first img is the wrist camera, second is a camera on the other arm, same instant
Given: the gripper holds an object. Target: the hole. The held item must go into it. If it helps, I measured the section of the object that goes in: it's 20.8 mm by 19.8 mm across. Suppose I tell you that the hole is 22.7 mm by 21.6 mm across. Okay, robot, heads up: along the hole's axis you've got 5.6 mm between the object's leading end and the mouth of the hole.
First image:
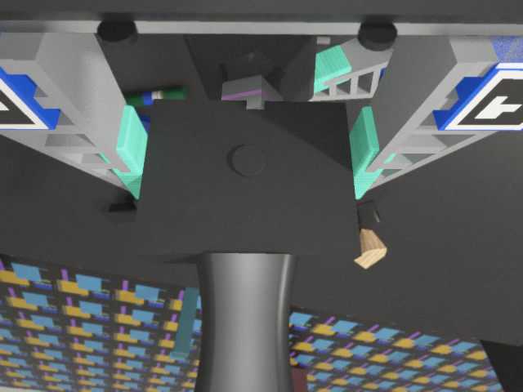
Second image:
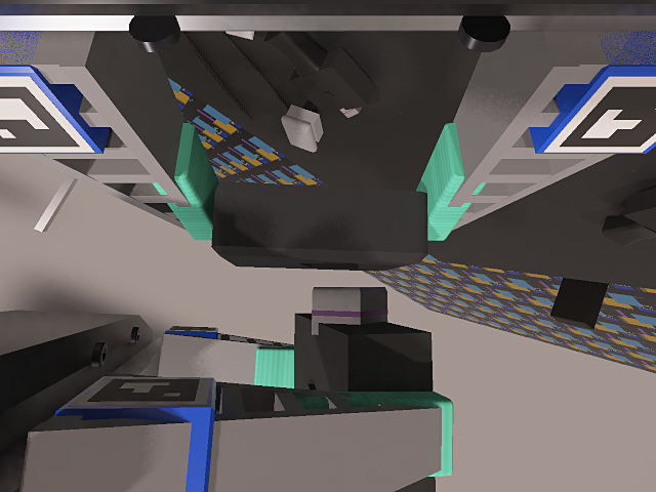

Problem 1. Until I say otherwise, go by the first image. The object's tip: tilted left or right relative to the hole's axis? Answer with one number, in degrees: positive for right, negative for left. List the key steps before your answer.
Tip at [250, 95]
50 mm back along its center line: [247, 241]
If it were straight, that would be at [251, 240]
The difference has a component of 4.4 px left
At about 3.58 px/mm, that's 4.4 / 3.58 = 1.2 mm
Its tail end leans asin(1.2 / 50) = 1° that way, so its tip points right
Answer: +1

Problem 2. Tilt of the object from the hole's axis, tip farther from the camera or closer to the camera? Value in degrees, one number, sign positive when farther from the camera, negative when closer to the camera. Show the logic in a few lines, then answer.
If it were straight, the object would be seen about 50° from end-on
It's seen about 52° from end-on
Its tail end leans 52 - 50 = 2° farther from the camera, so its tip points closer to the camera
Answer: -2

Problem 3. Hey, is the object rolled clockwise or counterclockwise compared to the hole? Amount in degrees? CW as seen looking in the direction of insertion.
clockwise, 8°

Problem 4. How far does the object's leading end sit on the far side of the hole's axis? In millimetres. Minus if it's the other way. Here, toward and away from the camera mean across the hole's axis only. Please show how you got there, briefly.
The first image: tip at [250, 95], hole at [251, 77]
The second image: tip at [346, 287], hole at [339, 266]
Let g be the gap along the axis, d the offset away from the first image's camera, and s the offset to the right in the first image
s ≈ -0.3 mm
In the first image it looks 5.6 mm out along the axis: 0.74 g + 0.67 d = 5.6
In the second image it looks 2.0 mm across the axis (right is positive): 0.96 d + 0.28 s = 2.0
Solving: g = 5.6 mm, d = 2.2 mm
Answer: +2.2
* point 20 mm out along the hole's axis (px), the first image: [251, 127]
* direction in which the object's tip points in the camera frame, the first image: [0.01, -0.94, 0.35]
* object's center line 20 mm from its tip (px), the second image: [346, 362]
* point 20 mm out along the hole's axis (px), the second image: [338, 341]
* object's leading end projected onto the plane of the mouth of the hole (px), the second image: [346, 266]
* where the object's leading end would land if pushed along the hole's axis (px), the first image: [250, 82]
